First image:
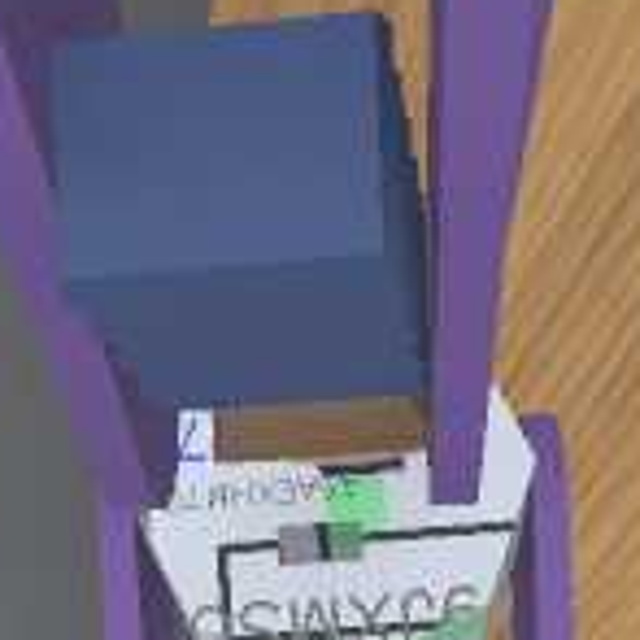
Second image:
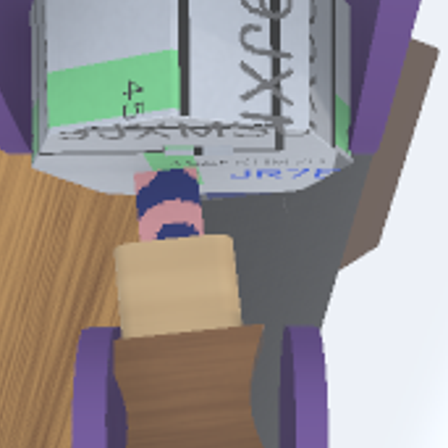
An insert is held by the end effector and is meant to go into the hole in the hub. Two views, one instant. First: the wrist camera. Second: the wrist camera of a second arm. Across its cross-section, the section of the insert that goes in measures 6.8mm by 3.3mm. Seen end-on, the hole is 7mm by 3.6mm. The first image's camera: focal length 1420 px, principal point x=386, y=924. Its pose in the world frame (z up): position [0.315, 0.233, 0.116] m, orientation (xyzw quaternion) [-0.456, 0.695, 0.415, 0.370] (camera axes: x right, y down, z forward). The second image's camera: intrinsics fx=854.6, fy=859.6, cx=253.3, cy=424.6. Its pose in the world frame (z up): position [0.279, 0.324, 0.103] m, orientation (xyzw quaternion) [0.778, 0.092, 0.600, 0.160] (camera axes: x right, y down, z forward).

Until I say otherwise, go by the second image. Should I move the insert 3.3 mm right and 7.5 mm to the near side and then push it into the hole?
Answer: Not yet. Tilt the insert's rear end 5 degrees left and 12 degrees to the far side, pivoting on its leading end. Turn it 3 degrees counterclockwise, as seen from its rear end. Then make that move, and guide it straight in.
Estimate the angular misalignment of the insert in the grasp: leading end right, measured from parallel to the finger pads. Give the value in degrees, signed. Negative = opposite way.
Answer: -6
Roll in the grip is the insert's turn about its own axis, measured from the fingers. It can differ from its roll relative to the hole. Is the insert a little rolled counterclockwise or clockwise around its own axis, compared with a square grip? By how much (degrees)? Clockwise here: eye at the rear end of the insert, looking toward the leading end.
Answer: Counterclockwise, 2 degrees
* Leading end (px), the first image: x=363, y=454
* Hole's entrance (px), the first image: x=320, y=543
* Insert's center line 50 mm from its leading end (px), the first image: x=234, y=190
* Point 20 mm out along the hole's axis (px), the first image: x=303, y=426
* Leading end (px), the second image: x=166, y=176
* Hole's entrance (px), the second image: x=198, y=150
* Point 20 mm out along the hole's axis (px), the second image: x=200, y=351
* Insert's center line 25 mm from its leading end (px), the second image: x=189, y=401
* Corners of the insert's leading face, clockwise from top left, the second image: x=133, y=172, x=196, y=166, x=198, y=180, x=137, y=186
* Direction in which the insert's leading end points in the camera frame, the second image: [-0.11, -0.98, 0.16]
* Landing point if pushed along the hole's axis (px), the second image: x=166, y=168
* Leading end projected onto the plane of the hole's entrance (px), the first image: x=363, y=459
